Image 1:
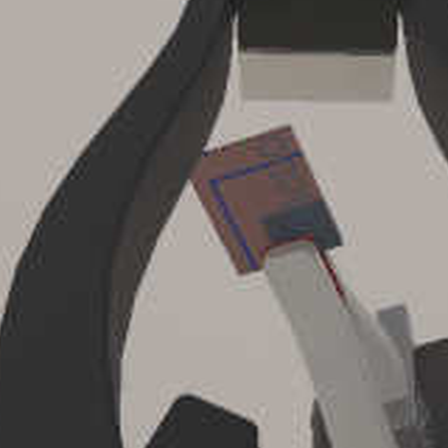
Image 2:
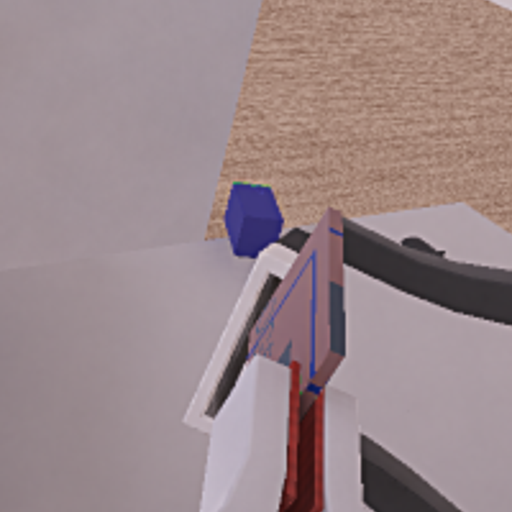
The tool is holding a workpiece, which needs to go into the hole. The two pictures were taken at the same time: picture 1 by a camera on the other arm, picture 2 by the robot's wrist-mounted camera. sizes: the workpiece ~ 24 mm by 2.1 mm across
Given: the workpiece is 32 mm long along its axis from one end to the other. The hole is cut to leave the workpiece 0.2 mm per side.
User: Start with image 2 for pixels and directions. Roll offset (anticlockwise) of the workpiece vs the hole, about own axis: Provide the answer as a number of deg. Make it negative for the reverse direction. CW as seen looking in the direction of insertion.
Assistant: -5

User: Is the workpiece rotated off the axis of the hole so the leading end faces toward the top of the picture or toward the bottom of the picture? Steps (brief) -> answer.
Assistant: Leading end at (295, 272)
20 mm back along its center line: (290, 361)
If it were straight, that would be at (275, 294)
The difference has a component of 70.3 px toward the bottom of the picture
At about 8.1 px/mm, that's 70.3 / 8.1 = 8.7 mm
Its back end leans asin(8.7 / 20) = 26° that way, so its leading end points toward the top of the picture
Answer: up

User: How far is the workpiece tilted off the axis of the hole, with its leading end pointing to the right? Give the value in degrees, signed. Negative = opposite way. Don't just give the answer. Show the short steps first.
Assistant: Leading end at (295, 272)
20 mm back along its center line: (290, 361)
If it were straight, that would be at (275, 294)
The difference has a component of 13.3 px to the right
At about 7.96 px/mm, that's 13.3 / 7.96 = 1.7 mm
Its back end leans asin(1.7 / 20) = 5° that way, so its leading end points to the left
Answer: -5

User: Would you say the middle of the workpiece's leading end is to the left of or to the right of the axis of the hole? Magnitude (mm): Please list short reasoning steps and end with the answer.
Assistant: Leading end at (295, 272), hole at (243, 347)
Gap along the axis ≈ 14.0 mm
Pushed straight in, it lands at (305, 260)
Its miss has a component of 62.1 px to the right
Scale that way ≈ 6.35 px/mm
Offset = 62.1 / 6.35 = 9.8 mm
Answer: 9.8 mm right

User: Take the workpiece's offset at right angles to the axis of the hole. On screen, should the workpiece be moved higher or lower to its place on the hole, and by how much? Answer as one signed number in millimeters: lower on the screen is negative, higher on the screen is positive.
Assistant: -13.5 mm

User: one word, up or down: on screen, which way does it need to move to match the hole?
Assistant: down
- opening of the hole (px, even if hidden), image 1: (316, 88)
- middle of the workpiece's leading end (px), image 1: (235, 143)
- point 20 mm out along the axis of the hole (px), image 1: (315, 151)
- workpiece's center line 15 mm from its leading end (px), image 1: (262, 199)
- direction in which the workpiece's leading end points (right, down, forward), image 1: [-0.36, -0.83, -0.44]
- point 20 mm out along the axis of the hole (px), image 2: (218, 377)
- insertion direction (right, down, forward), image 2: [0.08, 0.05, 1.00]
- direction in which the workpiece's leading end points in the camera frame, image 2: [-0.02, -0.39, 0.92]
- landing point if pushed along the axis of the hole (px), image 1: (232, 98)
